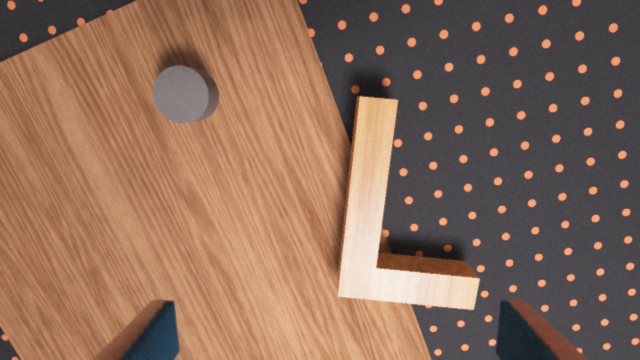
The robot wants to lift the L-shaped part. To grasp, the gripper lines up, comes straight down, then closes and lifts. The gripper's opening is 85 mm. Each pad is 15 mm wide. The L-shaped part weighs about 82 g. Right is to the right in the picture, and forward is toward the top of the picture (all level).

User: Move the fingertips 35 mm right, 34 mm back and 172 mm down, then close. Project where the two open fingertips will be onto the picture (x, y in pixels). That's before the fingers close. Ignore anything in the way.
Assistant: [322, 228] and [441, 228]

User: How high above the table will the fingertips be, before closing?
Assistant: 7 mm

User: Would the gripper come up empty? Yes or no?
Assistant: No

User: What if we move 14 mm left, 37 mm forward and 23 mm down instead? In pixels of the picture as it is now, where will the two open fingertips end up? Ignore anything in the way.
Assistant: [153, 174] and [432, 170]

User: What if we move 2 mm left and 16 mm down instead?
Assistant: [191, 294] and [467, 294]

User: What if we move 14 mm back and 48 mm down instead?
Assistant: [228, 285] and [441, 285]
